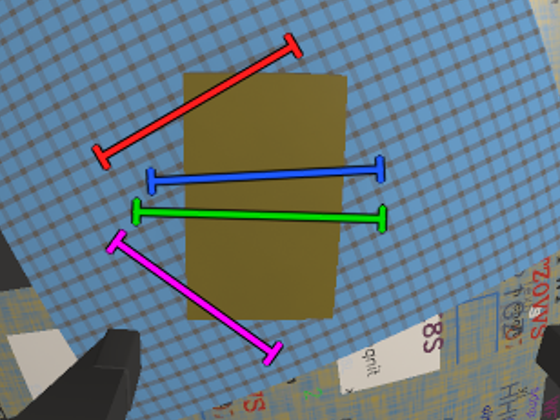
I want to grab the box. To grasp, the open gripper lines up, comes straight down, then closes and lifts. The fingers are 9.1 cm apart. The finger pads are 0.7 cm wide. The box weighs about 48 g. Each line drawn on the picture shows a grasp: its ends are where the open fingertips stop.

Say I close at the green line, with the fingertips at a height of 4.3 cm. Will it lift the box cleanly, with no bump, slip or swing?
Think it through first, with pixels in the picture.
Open fingertips: [136, 211] and [382, 219]
Way in: clear.
Between the pads: nothing. They close 1.2 cm short of it.
Answer: No
